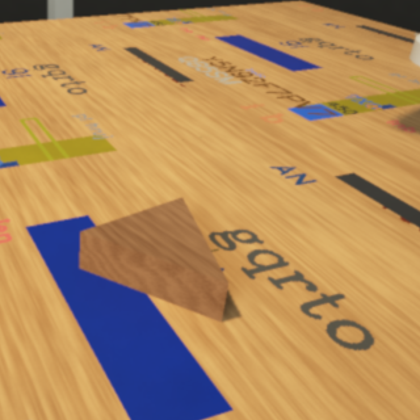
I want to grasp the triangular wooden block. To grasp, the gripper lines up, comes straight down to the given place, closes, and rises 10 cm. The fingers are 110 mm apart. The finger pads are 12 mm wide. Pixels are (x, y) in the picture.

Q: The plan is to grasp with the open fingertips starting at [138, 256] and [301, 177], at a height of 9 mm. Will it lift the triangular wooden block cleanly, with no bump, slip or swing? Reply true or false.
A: false
